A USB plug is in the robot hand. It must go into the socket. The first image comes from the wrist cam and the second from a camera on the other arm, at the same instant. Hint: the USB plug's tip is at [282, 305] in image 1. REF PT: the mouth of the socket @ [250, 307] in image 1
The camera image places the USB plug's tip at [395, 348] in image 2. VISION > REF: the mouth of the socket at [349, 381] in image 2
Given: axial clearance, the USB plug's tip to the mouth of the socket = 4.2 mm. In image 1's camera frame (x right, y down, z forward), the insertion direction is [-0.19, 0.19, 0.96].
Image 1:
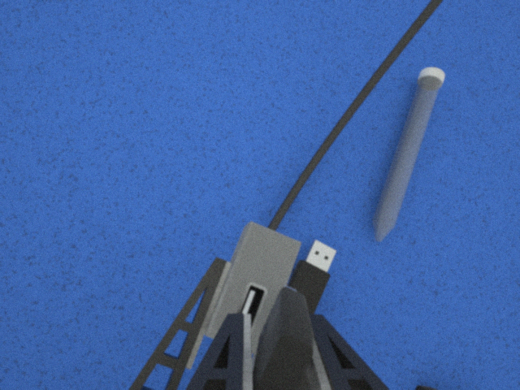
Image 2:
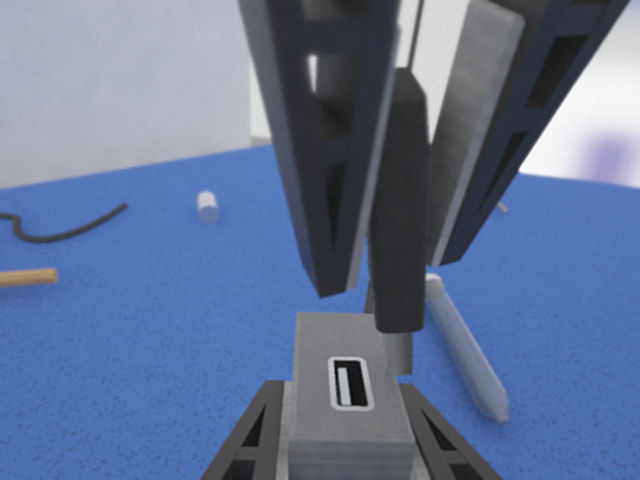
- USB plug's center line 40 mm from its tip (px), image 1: [281, 364]
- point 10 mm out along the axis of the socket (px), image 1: [256, 310]
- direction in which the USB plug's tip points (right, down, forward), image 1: [0.06, 0.01, 1.00]
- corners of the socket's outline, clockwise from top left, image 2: [333, 359], [360, 360], [368, 407], [337, 406]
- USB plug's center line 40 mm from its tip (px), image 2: [391, 130]
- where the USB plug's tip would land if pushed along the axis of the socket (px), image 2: [392, 368]
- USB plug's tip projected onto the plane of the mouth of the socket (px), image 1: [278, 304]
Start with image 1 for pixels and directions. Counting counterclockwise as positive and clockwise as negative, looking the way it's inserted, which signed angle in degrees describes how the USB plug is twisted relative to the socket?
-3°
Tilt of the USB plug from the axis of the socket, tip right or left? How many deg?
right, 14°
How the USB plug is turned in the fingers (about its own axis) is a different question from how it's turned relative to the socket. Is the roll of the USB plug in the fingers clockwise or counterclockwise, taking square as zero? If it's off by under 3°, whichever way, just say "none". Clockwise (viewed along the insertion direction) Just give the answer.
clockwise
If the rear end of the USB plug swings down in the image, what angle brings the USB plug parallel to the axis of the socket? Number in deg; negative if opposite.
-10
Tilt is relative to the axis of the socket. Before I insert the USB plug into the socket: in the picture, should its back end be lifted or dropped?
Lifted
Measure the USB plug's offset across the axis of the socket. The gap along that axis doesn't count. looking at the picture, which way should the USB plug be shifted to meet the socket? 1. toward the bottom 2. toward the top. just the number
1
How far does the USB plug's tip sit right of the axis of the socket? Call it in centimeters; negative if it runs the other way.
0.9
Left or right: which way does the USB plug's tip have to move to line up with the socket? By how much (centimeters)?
left, 0.9 cm
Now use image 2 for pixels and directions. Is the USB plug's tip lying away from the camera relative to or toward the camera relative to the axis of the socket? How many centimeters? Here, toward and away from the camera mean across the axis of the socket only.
away, 0.6 cm
